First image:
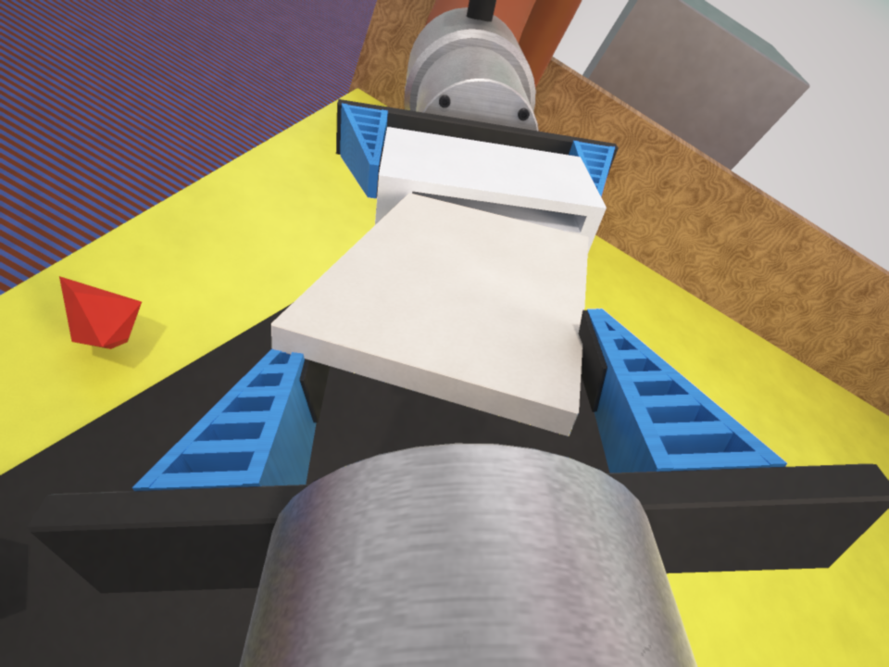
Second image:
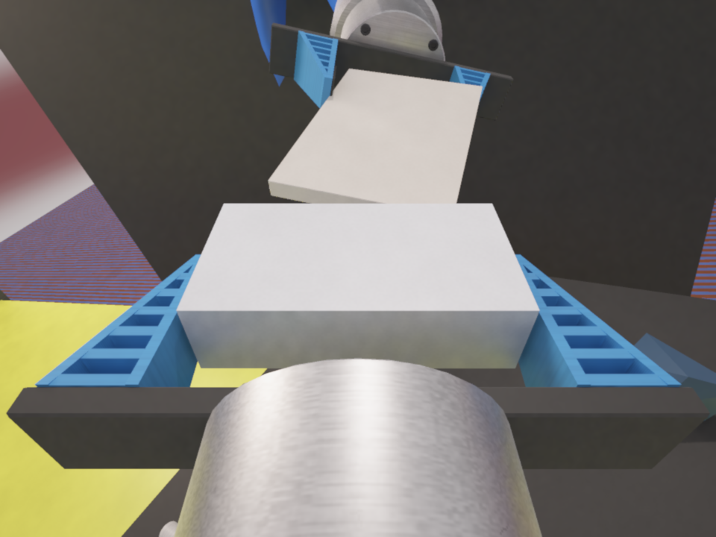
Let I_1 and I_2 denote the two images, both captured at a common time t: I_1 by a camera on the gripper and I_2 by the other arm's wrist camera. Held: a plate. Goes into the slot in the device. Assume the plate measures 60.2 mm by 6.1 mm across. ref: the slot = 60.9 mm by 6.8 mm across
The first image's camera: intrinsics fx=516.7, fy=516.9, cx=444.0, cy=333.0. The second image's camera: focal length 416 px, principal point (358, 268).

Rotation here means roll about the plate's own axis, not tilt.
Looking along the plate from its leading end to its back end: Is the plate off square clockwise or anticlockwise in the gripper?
anticlockwise

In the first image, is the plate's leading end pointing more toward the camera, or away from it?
away
